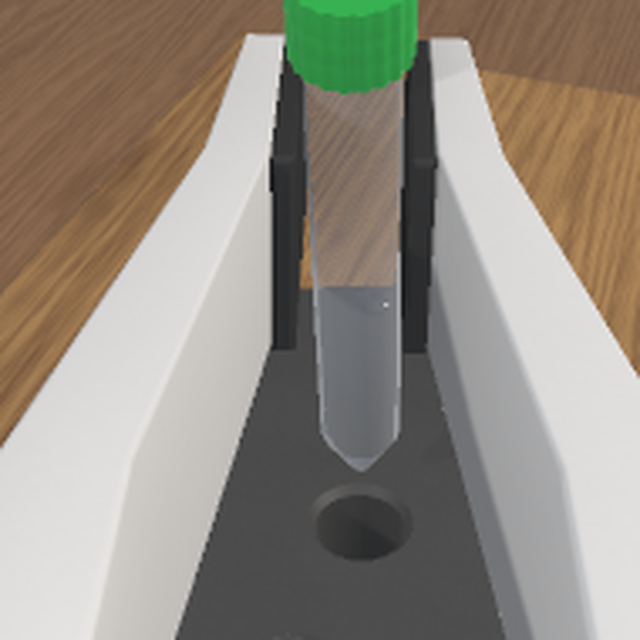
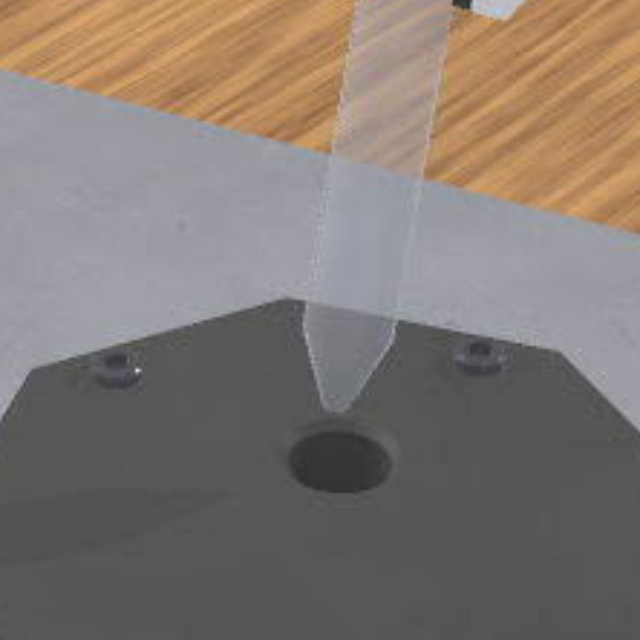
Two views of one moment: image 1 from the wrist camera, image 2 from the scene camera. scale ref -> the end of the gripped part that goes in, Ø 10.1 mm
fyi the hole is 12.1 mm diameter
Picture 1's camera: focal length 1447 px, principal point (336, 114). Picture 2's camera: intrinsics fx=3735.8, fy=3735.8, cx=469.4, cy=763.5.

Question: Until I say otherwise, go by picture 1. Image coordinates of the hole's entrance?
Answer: (360, 521)

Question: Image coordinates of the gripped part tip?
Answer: (361, 462)

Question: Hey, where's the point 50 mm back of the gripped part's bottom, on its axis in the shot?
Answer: (355, 215)

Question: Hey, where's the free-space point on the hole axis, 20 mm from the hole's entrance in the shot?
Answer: (363, 406)

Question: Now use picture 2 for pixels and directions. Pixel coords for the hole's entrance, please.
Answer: (339, 455)

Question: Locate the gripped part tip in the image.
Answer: (334, 408)

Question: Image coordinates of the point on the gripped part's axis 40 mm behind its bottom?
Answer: (394, 65)

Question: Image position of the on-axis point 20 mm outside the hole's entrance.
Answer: (345, 309)

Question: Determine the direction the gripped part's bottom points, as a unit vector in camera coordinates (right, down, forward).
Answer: [-0.18, 0.87, 0.45]

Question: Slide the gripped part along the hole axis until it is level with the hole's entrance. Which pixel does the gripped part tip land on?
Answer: (332, 467)

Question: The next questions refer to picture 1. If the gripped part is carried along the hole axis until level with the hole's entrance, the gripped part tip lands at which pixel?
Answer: (359, 508)

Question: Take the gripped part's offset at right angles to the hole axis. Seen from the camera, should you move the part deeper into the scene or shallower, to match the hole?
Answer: Shallower

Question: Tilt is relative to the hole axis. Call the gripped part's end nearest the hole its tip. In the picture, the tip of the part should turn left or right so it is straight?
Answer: left

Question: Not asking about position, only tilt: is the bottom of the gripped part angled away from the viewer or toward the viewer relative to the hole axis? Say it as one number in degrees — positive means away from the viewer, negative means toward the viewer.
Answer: 15

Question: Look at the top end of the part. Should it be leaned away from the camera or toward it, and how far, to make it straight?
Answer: Away from the camera, 15 degrees

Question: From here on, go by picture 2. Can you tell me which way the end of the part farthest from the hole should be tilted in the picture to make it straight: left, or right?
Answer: Left
